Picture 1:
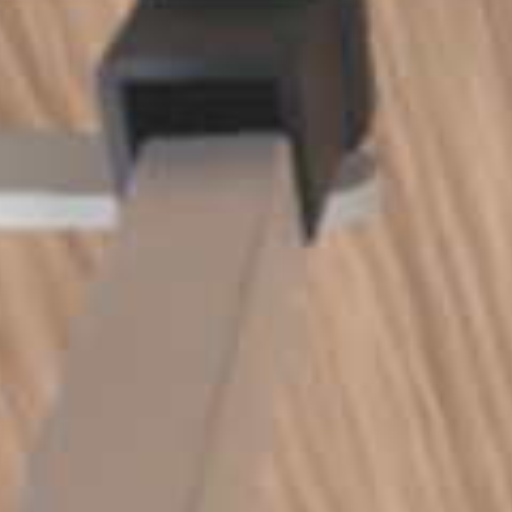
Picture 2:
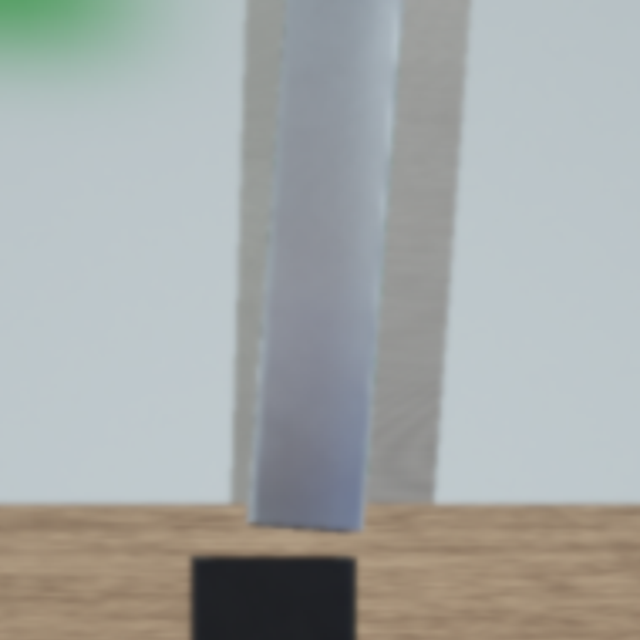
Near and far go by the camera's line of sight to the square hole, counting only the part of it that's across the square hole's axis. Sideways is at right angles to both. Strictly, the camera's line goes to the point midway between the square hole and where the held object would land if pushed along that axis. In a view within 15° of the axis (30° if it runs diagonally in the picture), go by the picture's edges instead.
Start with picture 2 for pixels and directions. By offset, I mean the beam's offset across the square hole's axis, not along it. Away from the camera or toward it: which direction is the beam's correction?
Toward the camera.
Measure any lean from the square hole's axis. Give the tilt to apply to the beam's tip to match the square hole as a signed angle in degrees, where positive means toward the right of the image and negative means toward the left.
+4°
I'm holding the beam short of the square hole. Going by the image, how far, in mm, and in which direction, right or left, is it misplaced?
2.6 mm, right
